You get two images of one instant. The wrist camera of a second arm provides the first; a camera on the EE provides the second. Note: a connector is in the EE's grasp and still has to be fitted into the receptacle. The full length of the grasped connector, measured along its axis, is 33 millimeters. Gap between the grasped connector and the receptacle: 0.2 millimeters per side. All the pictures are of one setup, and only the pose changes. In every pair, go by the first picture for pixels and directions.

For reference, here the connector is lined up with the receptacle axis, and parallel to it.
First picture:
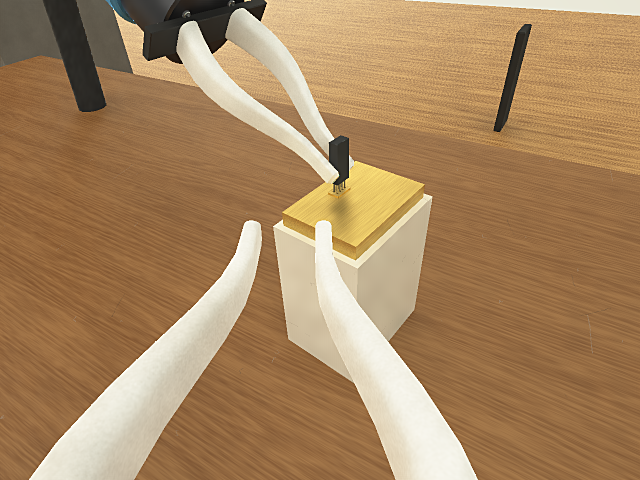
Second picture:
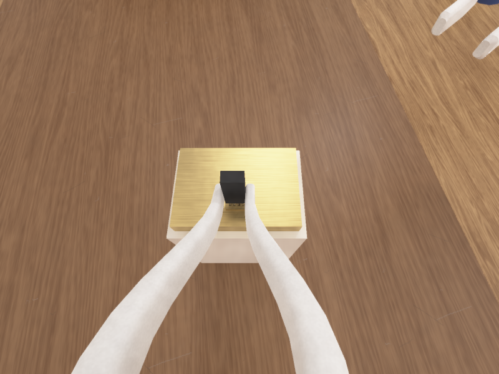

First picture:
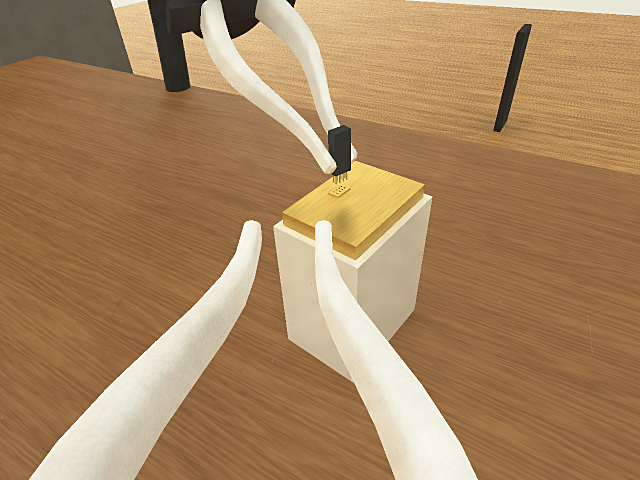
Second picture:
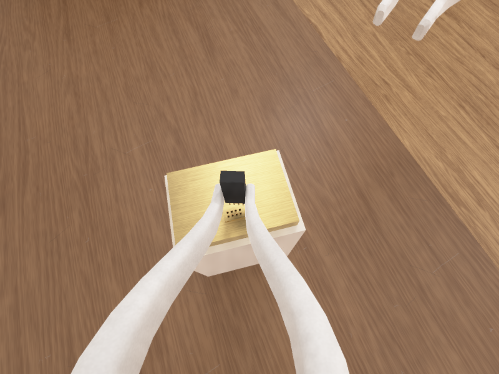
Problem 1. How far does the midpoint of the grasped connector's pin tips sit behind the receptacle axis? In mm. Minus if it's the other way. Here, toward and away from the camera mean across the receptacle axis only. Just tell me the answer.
-4

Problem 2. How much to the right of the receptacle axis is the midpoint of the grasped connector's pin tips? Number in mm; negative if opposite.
1

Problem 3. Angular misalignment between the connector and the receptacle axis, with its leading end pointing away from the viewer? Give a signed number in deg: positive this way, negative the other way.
0.9

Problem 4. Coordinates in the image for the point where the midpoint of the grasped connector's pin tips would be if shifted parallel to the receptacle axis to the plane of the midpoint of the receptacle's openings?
[340, 193]

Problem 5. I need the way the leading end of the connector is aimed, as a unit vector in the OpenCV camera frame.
[0.05, 0.76, 0.65]

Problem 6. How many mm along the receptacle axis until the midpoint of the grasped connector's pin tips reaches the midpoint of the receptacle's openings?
9 mm

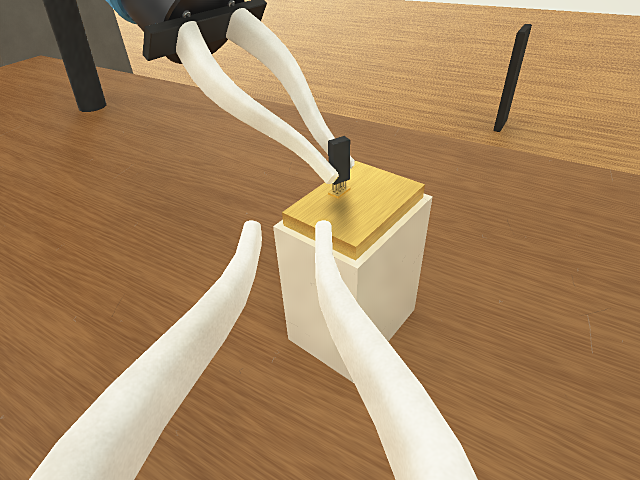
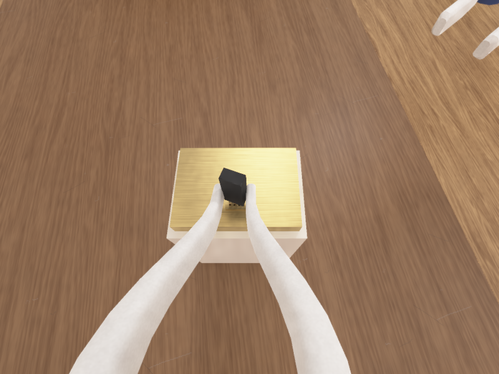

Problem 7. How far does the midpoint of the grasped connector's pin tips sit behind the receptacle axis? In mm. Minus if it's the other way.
0

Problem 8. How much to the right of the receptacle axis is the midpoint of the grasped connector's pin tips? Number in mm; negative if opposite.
0

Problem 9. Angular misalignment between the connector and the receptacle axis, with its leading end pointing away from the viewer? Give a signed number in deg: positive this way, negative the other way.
0.0

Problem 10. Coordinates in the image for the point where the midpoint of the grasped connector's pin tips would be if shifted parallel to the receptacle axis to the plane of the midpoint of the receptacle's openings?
[339, 189]

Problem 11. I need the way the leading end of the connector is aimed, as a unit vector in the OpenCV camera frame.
[0.04, 0.77, 0.64]

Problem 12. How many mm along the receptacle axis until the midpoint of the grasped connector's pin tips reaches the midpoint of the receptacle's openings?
0 mm

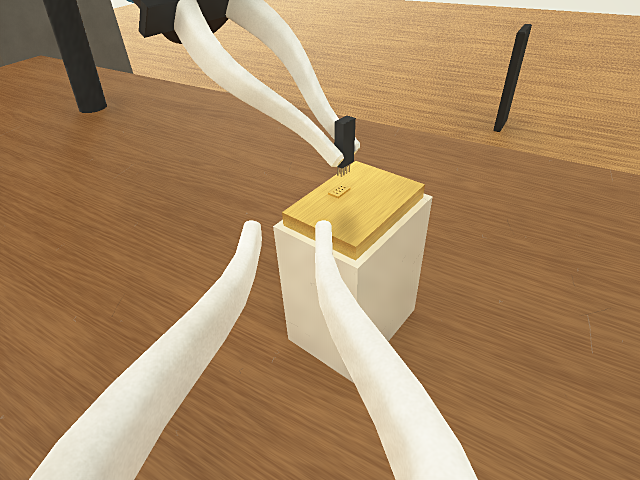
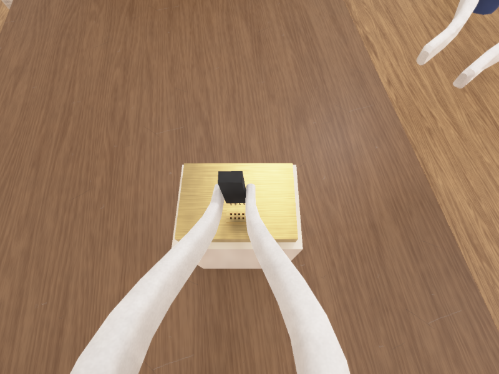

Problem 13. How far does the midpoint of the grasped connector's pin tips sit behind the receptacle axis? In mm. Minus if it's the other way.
-3

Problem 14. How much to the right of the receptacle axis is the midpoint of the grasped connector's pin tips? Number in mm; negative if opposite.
3

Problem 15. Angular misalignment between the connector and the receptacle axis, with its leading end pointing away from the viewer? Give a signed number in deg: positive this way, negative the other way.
-2.4

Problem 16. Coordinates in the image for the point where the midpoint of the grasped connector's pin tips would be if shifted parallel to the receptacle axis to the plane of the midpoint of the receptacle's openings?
[343, 192]

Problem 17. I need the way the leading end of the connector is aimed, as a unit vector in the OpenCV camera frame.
[0.01, 0.80, 0.60]

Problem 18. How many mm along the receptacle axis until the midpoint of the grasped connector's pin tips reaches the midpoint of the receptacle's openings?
13 mm
